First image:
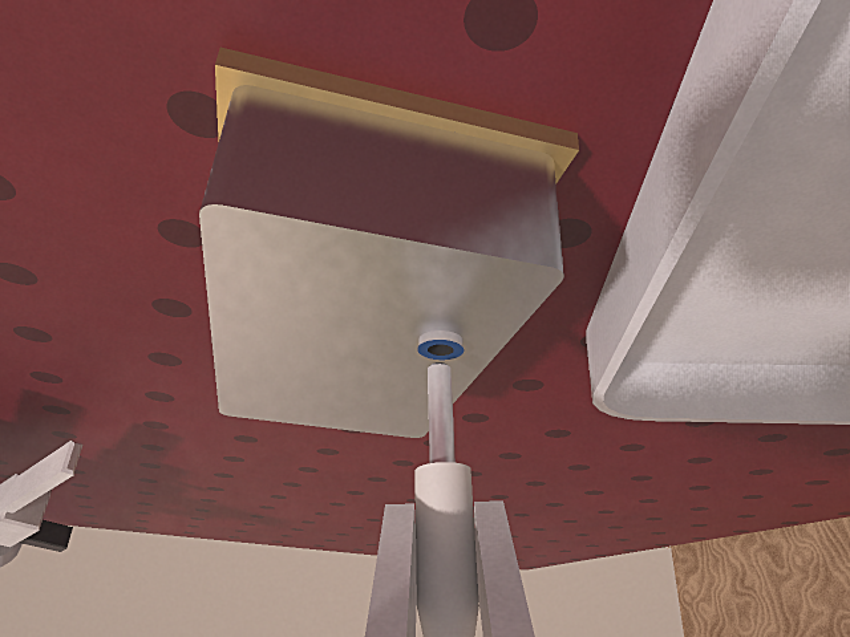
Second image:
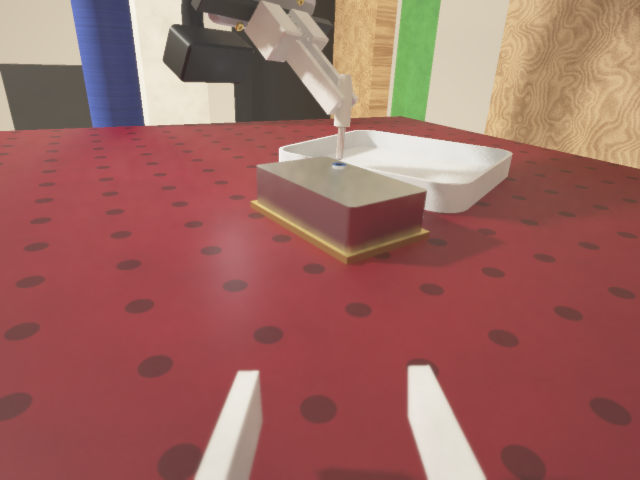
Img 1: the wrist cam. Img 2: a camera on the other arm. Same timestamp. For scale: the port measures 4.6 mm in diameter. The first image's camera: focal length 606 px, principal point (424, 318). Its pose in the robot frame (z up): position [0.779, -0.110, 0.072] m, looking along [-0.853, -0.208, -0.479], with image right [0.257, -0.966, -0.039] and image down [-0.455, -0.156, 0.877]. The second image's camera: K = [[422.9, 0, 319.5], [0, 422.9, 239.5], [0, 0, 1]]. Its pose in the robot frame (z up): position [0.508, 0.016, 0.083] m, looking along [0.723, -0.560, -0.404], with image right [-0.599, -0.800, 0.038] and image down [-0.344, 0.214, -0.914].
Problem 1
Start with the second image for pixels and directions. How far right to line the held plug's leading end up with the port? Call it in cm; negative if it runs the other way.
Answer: 0.00
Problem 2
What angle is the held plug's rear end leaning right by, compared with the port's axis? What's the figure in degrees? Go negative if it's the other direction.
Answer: +1
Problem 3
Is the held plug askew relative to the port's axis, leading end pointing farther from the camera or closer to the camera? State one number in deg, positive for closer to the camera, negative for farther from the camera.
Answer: +4
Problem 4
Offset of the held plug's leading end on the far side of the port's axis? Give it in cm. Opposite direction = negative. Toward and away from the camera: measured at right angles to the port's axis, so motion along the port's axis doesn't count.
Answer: -0.02
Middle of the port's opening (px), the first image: (440, 350)
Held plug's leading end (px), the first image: (438, 365)
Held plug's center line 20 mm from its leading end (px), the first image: (443, 483)
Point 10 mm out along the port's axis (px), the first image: (439, 404)
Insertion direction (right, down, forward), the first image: [0.04, -0.88, 0.48]
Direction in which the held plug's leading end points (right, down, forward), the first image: [-0.02, -0.87, 0.50]
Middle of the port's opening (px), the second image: (339, 164)
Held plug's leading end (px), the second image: (339, 159)
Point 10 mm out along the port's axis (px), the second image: (340, 146)
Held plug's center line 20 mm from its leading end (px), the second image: (342, 122)
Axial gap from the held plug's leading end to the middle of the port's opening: 0.30 cm
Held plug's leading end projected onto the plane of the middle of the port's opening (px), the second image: (339, 164)
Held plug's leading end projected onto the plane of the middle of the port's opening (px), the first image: (439, 350)
